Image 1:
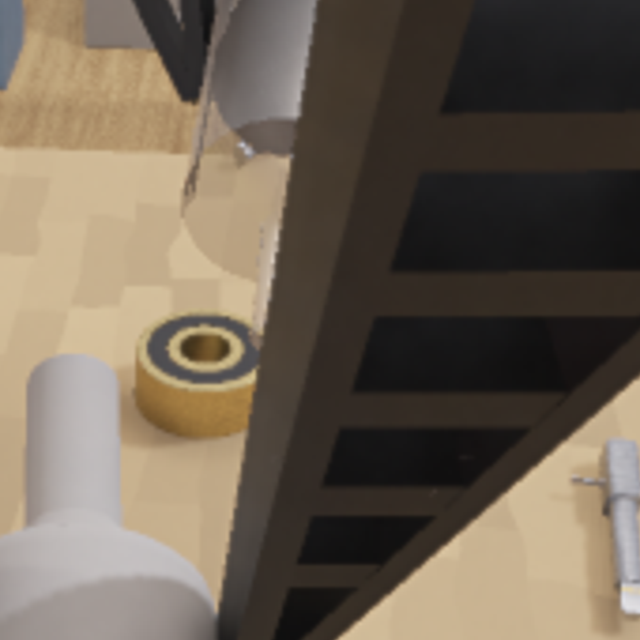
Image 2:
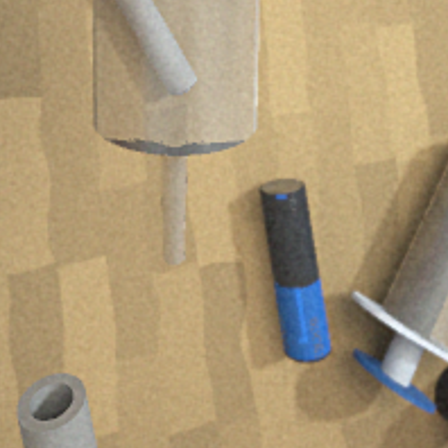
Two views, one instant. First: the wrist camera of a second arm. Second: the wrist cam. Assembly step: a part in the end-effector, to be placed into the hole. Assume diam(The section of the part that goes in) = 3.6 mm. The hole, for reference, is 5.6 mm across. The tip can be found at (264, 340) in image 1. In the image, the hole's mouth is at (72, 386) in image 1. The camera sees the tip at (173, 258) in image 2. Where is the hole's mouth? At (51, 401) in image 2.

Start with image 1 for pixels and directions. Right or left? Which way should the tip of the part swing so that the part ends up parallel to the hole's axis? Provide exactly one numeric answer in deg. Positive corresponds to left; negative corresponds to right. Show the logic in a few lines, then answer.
Tip at (264, 340)
50 mm back along its center line: (303, 33)
If it were straight, that would be at (230, 40)
The difference has a component of 72.7 px right
At about 8.42 px/mm, that's 72.7 / 8.42 = 8.6 mm
Its tail end leans asin(8.6 / 50) = 10° that way, so its tip points left
So: -10
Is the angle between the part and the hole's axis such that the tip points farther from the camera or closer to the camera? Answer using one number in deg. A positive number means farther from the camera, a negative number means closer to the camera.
0
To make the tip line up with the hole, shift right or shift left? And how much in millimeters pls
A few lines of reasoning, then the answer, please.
Tip at (264, 340), hole at (72, 386)
Gap along the axis ≈ 9.7 mm
Pushed straight in, it lands at (272, 413)
Its miss has a component of 198.4 px right
Scale that way ≈ 10.53 px/mm
Offset = 198.4 / 10.53 = 18.8 mm
So: Left, 18.8 mm
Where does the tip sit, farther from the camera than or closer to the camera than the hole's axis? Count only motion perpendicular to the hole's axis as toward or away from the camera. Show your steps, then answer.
Image 1: tip at (264, 340), hole at (72, 386)
Image 2: tip at (173, 258), hole at (51, 401)
Let g be the gap along the axis, d the offset away from image 1's camera, and s the offset to the right in image 1
s ≈ 18.8 mm
In image 1 it looks 4.3 mm out along the axis: 0.73 g - 0.68 d + 0.08 s = 4.3
In image 2 it looks 10.1 mm out along the axis: 0.76 g + 0.64 d - 0.07 s = 10.1
Solving: g = 9.7 mm, d = 6.3 mm
So: Farther
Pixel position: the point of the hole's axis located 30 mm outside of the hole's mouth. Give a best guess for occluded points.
(71, 175)
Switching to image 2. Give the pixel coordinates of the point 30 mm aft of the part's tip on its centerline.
(175, 42)
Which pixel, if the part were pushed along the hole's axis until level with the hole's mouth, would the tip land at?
(184, 322)
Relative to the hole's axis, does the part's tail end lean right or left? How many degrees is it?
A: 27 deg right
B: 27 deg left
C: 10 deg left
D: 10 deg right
D
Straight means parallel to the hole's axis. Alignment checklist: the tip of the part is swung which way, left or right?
left
